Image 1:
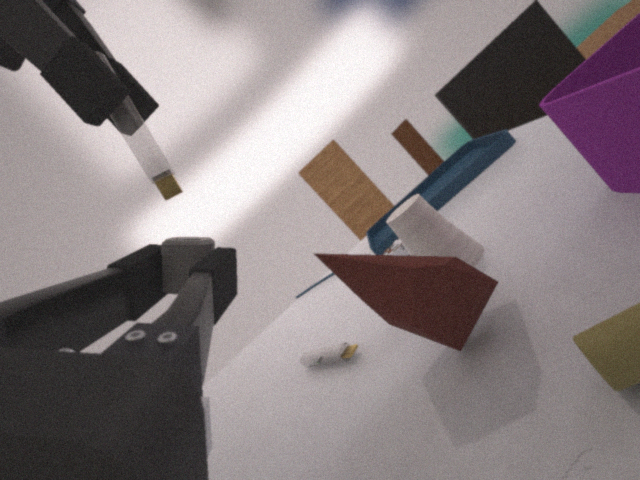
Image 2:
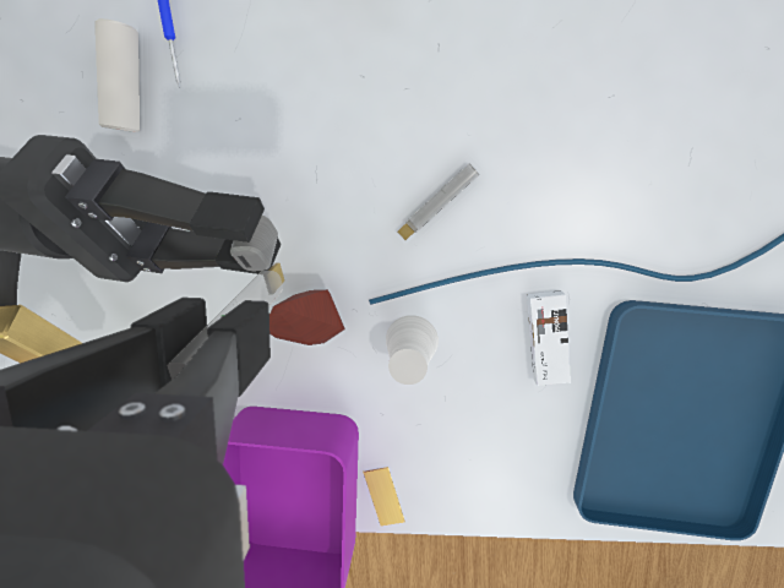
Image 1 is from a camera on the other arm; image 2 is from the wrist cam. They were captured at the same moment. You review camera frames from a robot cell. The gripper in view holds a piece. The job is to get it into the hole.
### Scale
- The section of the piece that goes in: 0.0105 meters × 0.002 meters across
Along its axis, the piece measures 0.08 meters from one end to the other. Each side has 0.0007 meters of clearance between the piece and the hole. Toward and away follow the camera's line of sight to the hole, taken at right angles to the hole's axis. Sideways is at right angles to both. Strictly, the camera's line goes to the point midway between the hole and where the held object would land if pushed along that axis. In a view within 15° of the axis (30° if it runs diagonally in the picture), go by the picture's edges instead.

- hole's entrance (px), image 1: (187, 239)
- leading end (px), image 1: (174, 196)
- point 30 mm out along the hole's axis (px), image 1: (186, 175)
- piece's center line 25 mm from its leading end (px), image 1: (149, 155)
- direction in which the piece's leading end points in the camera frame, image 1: [0.45, 0.87, 0.20]
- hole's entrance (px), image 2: (244, 261)
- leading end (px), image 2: (280, 271)
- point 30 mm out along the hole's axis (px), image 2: (231, 307)
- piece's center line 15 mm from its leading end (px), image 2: (267, 286)
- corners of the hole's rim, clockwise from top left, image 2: (236, 255), (242, 255), (252, 267), (246, 268)
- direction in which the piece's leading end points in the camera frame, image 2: [0.19, -0.49, 0.85]
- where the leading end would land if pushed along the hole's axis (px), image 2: (288, 240)
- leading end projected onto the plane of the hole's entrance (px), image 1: (175, 231)
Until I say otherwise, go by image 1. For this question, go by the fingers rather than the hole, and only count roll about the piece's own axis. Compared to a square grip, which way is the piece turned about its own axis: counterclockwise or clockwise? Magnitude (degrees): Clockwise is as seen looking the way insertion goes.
9° counterclockwise
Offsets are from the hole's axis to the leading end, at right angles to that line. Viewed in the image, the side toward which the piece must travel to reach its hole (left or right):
Right
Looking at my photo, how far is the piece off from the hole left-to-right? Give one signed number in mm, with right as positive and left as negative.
-5.8 mm
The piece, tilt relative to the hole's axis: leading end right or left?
right
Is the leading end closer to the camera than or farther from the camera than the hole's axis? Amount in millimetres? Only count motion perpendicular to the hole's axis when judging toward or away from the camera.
36.8 mm farther
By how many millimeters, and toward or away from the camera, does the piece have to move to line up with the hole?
36.8 mm toward the camera.
